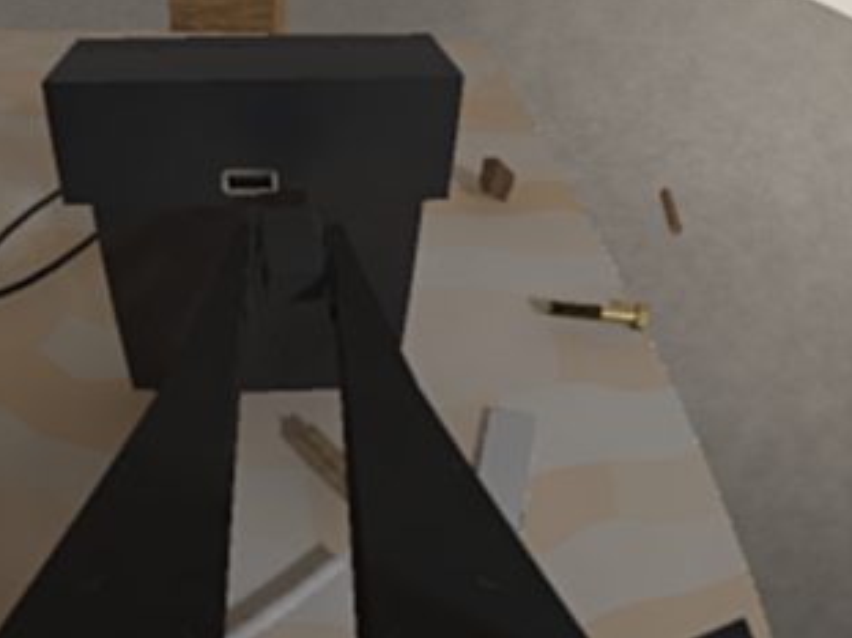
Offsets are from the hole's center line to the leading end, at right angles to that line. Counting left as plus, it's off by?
-8.4 mm
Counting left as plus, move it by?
8.4 mm
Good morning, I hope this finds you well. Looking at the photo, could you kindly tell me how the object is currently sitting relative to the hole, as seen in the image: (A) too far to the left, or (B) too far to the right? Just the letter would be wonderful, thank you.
B
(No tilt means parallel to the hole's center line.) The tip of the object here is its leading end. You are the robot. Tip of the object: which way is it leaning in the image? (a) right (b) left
b
